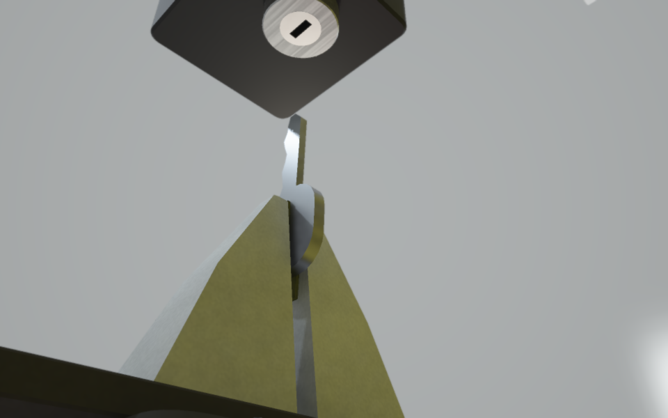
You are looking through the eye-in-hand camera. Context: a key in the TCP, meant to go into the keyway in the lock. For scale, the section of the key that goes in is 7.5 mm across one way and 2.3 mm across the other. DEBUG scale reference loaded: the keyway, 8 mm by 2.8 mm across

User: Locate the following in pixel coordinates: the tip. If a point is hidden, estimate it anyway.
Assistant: [295, 117]
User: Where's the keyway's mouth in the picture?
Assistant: [300, 29]
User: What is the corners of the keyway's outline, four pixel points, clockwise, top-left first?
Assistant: [289, 33], [305, 19], [312, 24], [295, 38]
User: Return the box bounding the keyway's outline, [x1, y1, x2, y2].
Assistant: [289, 19, 312, 38]
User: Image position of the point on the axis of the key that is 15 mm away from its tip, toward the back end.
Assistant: [292, 157]
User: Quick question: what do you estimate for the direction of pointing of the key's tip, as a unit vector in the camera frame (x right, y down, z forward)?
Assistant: [0.02, -0.83, 0.56]
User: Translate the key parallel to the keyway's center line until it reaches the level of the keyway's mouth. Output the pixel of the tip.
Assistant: [300, 36]
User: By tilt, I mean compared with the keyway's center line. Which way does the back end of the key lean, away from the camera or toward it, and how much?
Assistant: Toward the camera, 1.6 degrees.
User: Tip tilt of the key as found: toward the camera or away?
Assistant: As found, the tip is tilted 1.6° away from the camera.
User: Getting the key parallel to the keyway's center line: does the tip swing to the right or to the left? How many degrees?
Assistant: 0.8 deg left
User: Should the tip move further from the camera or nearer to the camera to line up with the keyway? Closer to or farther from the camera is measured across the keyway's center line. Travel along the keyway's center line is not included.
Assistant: nearer
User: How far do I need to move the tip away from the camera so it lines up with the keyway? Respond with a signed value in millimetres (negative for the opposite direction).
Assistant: -3.1
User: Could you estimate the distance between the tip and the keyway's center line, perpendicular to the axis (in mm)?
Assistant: 3.1
